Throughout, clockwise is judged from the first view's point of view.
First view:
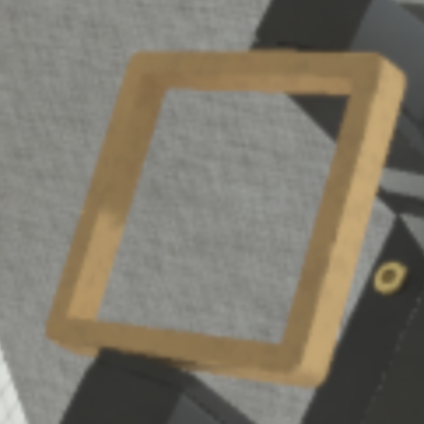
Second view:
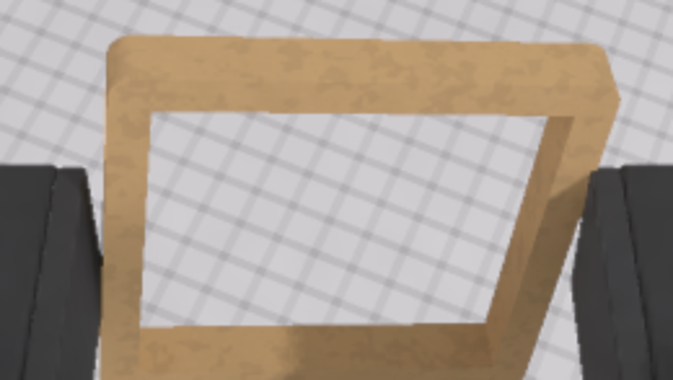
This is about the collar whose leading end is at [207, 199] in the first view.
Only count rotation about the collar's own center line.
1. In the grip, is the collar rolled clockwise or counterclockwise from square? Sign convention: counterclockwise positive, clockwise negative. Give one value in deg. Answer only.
7.0
